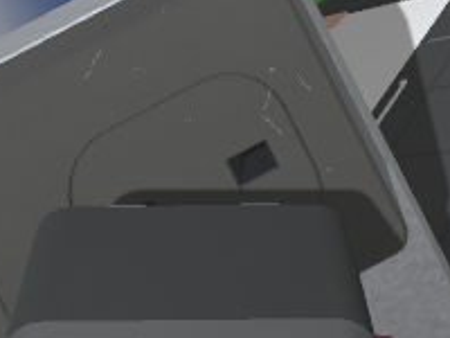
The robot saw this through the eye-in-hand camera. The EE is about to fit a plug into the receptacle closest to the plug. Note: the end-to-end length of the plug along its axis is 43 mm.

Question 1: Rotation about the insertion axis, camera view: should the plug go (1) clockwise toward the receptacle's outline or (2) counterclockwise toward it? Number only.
2
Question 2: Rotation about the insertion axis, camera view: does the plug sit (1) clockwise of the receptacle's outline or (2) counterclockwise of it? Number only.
1
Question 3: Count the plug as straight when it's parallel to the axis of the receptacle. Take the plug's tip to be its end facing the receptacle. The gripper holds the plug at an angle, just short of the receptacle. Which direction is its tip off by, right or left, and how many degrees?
Left, 3 degrees
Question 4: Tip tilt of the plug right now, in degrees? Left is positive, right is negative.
+3°
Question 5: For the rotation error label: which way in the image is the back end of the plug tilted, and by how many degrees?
Right, 3°
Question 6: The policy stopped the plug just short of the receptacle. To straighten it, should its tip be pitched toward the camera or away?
Its tip should be pitched away from the camera.
